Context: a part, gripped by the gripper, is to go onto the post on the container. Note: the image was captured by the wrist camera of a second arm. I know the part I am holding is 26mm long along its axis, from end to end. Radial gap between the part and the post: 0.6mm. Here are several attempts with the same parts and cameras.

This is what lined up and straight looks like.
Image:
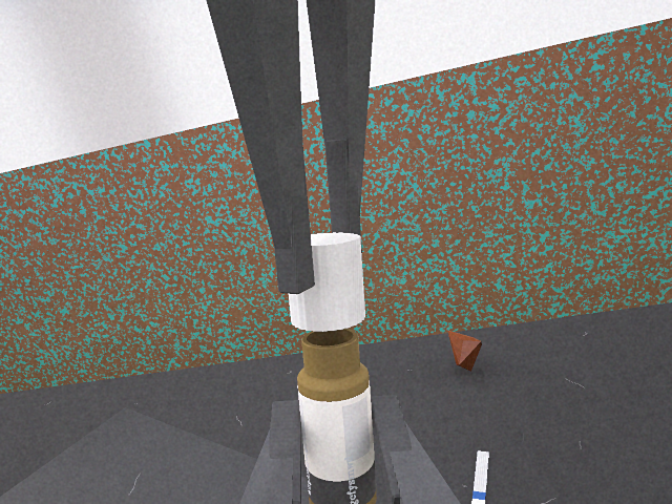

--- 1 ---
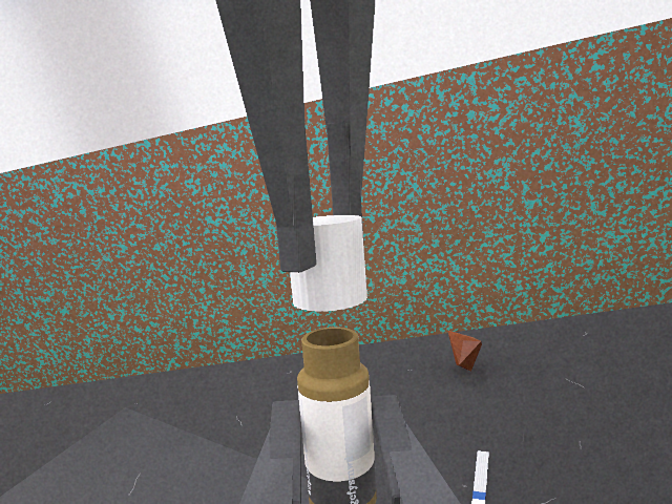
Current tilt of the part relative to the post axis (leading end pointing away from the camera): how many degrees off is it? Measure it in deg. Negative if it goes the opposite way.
0

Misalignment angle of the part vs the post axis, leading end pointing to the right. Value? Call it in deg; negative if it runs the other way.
0
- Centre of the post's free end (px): (329, 336)
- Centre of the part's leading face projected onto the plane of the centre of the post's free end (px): (332, 334)
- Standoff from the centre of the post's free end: 12 mm

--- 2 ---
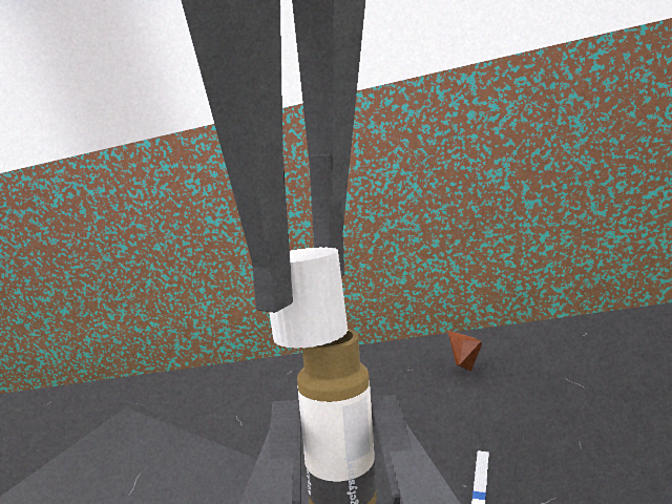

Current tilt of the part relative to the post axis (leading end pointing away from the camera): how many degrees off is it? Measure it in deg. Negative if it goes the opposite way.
-2

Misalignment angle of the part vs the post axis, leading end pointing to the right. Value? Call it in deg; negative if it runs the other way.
3
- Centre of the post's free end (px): (329, 336)
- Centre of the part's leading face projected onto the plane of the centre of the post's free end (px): (311, 339)
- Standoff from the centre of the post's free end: 2 mm

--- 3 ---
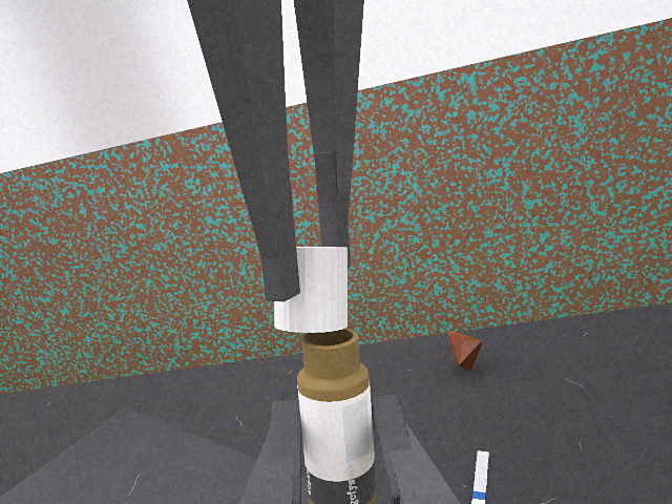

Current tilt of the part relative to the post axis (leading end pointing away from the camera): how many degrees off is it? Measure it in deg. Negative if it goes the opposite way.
-9

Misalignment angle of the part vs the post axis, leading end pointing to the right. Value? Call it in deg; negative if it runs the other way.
-5
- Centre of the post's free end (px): (329, 336)
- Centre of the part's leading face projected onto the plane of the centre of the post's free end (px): (312, 334)
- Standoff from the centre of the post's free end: 3 mm

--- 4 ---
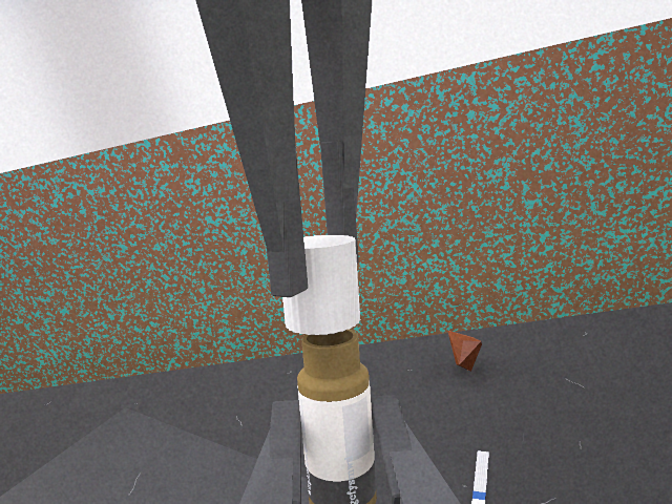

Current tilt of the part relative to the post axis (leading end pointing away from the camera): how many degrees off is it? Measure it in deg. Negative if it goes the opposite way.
0

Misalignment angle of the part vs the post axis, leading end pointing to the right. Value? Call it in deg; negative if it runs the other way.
0
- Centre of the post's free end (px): (329, 336)
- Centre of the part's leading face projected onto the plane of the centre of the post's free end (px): (324, 338)
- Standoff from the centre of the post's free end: 6 mm

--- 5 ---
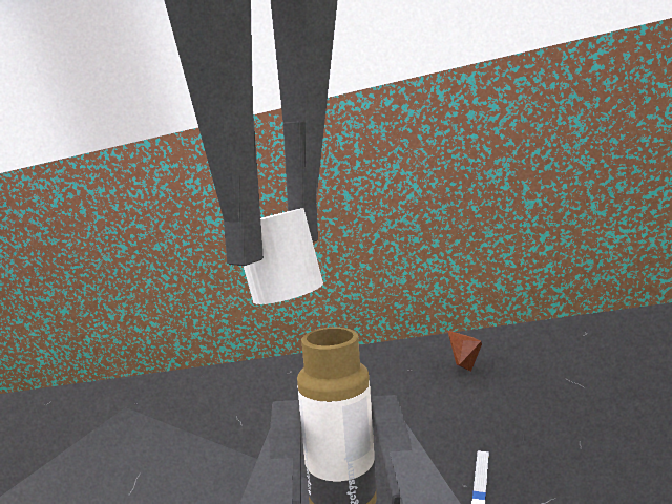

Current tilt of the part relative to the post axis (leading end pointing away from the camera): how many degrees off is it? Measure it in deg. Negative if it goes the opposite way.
-4

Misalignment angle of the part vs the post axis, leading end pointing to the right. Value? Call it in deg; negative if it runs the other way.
10
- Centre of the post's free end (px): (329, 336)
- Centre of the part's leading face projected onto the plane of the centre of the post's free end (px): (292, 332)
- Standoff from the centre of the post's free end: 14 mm

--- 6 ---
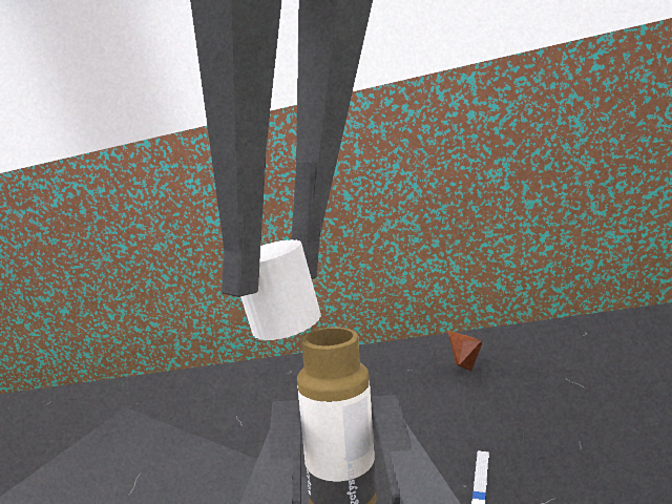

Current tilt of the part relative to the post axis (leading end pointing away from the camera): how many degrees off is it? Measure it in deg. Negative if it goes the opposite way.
3

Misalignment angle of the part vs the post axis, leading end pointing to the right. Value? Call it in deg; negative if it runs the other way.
10
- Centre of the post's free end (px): (329, 336)
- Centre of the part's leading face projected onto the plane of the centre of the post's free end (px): (287, 331)
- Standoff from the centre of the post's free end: 3 mm

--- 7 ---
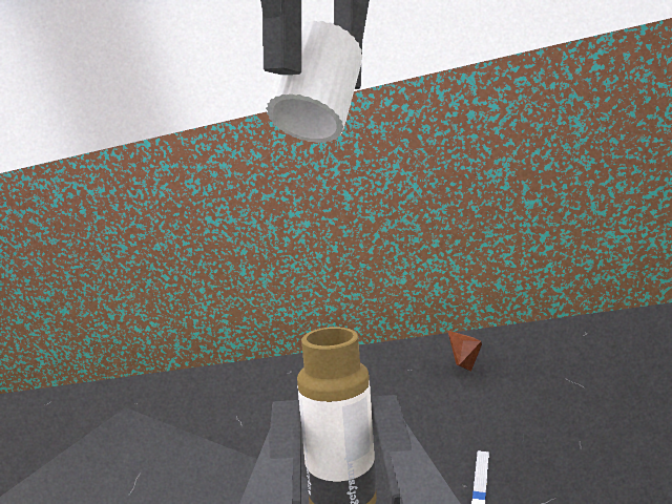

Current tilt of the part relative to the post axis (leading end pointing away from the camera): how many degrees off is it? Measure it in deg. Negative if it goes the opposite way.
-28

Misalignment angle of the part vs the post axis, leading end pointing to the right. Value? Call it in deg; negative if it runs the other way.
-19
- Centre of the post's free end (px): (329, 336)
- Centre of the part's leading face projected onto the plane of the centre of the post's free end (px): (322, 336)
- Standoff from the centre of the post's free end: 68 mm
